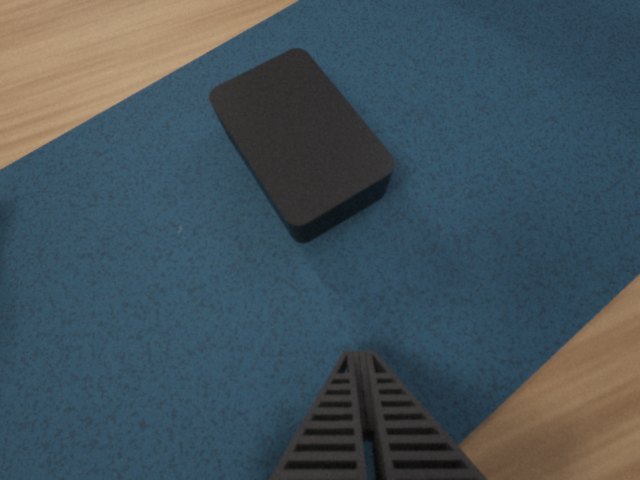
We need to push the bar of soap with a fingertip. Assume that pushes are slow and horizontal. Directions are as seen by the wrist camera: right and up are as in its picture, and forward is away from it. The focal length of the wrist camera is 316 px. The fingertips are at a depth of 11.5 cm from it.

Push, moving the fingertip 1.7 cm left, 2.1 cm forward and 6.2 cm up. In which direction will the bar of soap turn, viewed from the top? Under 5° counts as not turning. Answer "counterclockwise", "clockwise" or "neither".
neither
